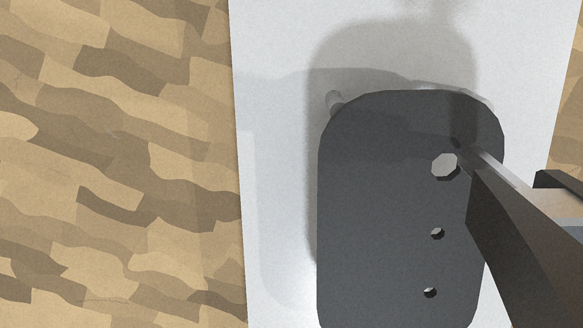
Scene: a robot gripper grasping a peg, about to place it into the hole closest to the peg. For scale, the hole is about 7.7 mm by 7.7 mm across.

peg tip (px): (470, 158)
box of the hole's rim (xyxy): [431, 153, 461, 180]
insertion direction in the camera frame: [-0.01, -0.37, 0.93]
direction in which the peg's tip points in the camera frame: [-0.01, -0.37, 0.93]
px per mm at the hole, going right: 3.8
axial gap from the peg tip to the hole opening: 5 mm
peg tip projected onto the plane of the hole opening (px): (463, 151)
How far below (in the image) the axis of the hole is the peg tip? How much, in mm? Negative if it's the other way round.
-4
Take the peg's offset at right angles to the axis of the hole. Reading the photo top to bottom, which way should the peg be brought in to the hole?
Toward the bottom
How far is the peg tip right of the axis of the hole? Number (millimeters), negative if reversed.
4
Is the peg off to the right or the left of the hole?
It's off to the right.
